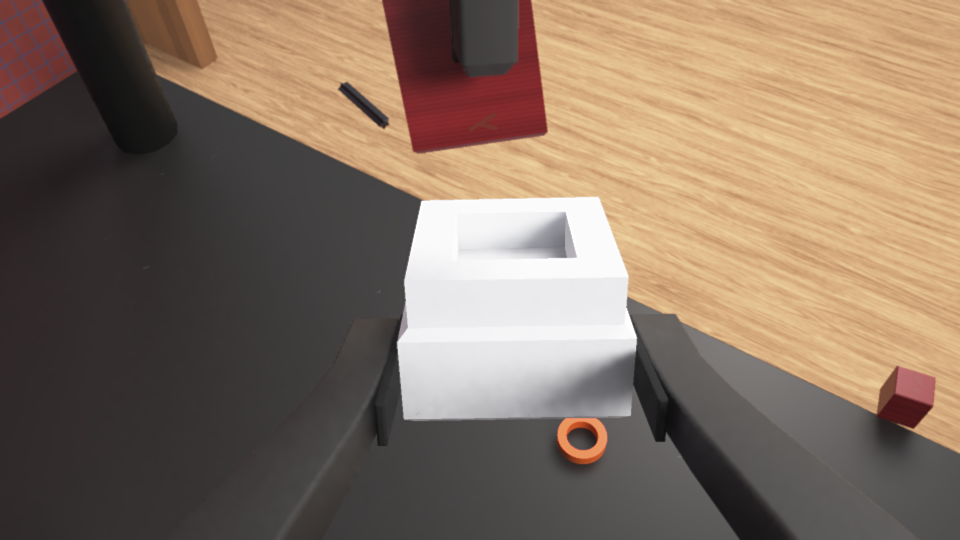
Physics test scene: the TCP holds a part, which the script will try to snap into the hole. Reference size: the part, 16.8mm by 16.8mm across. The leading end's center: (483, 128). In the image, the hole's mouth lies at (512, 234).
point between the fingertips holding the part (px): (467, 37)
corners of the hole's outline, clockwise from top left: (456, 213), (565, 211), (577, 258), (451, 260)
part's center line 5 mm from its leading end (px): (477, 91)
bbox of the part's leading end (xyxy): [418, 105, 543, 153]
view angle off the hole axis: 66.5°
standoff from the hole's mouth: 19.8 mm
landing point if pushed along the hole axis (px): (486, 262)
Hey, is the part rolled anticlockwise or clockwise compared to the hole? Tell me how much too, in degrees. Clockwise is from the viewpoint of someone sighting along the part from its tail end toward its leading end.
2.3° clockwise
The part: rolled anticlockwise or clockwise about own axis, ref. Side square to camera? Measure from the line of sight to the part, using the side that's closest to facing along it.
clockwise
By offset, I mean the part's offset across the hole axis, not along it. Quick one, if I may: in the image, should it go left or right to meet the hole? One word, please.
right
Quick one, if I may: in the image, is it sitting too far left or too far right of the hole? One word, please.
left
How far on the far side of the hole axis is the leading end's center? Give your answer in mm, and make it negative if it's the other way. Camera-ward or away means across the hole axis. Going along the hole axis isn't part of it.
-10.0
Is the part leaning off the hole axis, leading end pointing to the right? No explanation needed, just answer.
yes
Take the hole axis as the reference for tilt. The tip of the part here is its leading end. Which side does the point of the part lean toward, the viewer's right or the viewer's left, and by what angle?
The viewer's right, 7.8°
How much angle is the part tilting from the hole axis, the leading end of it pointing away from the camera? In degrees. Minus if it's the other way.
-0.9
